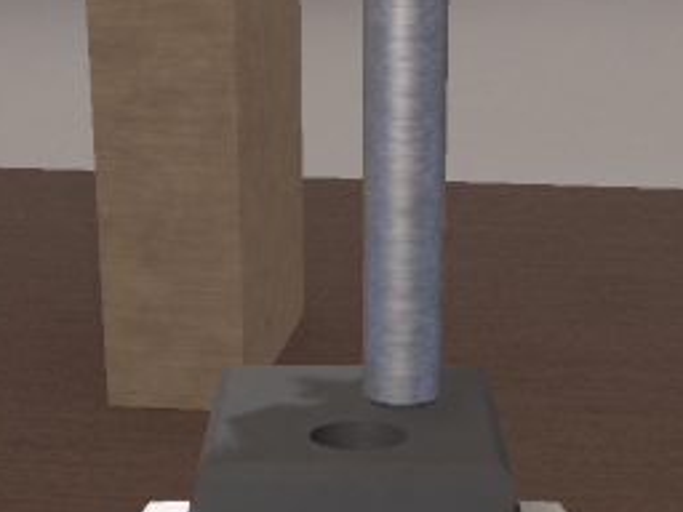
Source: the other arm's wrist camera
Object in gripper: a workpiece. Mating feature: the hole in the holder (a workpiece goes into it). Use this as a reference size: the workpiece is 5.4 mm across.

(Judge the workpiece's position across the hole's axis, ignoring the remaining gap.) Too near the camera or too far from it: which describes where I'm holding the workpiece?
Too near the camera.
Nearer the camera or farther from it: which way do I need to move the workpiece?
Farther from it.
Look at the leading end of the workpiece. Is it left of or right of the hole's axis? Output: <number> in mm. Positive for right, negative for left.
3.0
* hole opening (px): (358, 435)
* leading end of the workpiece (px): (402, 400)
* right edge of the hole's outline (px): (407, 435)
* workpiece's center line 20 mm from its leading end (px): (404, 99)
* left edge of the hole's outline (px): (309, 435)
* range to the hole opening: 13.3 cm
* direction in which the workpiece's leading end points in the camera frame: [0.00, 0.93, 0.38]
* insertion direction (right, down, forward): [0.00, 0.93, 0.38]
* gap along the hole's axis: 3.4 mm
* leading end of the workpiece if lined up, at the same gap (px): (358, 388)
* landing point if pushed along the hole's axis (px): (401, 447)
